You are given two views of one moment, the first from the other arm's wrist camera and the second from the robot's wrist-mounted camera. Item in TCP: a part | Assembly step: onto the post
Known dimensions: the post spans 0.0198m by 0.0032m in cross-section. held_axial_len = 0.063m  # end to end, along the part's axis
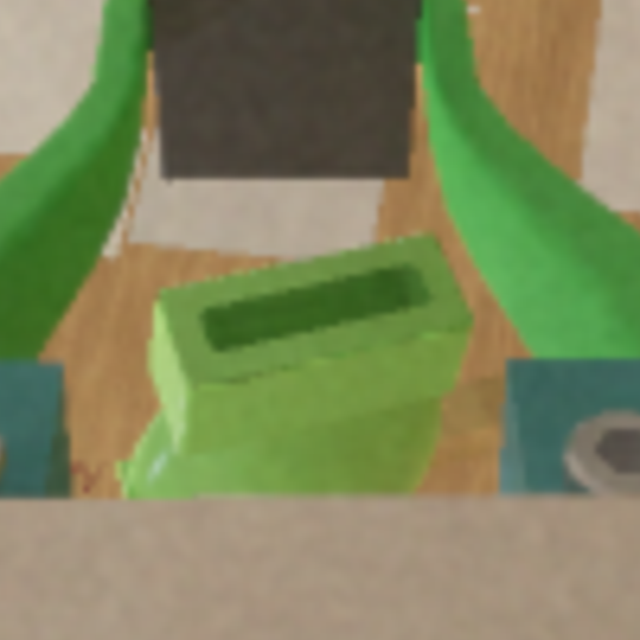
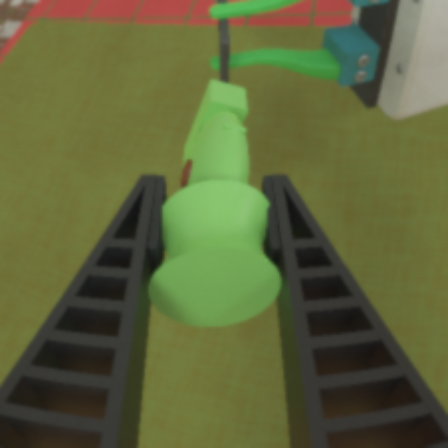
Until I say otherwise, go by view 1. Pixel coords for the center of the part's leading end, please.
[316, 306]

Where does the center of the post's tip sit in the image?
[285, 170]

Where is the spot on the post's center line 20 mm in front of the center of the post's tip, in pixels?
[285, 314]

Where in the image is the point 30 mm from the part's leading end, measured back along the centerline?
[282, 475]

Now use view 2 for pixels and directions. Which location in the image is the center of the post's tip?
[224, 65]

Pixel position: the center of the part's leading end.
[213, 119]

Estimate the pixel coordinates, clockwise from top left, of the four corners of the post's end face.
[221, 43], [228, 43], [227, 87], [221, 87]

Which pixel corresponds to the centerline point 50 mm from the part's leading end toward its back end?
[213, 246]

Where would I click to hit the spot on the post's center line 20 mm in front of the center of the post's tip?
[226, 103]

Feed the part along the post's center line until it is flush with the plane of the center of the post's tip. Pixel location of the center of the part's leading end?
[213, 72]

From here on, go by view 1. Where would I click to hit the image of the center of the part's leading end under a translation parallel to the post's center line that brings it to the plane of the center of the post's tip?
[320, 133]

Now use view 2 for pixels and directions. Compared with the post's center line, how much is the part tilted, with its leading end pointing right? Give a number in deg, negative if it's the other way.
0

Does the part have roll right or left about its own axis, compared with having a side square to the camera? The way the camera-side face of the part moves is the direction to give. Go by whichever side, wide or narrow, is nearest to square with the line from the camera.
Right

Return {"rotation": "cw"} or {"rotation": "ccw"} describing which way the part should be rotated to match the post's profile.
{"rotation": "ccw"}

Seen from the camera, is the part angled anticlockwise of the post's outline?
No

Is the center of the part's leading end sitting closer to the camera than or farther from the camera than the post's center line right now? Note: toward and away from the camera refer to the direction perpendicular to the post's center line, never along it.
Farther

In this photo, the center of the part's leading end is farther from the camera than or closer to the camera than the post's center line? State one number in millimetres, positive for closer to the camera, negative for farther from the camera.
-2.7

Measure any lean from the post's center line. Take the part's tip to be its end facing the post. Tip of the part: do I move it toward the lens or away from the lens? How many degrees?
Toward the lens, 6°

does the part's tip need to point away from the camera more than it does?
no

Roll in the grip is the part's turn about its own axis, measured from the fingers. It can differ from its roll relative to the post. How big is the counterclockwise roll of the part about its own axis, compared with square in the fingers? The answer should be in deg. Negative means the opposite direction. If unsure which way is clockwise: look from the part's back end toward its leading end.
-18

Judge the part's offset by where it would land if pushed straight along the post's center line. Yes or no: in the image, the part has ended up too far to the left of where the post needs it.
Yes

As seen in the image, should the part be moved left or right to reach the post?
Right

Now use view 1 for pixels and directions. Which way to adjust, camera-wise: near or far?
Near.

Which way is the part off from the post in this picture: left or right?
right

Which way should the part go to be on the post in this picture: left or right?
left
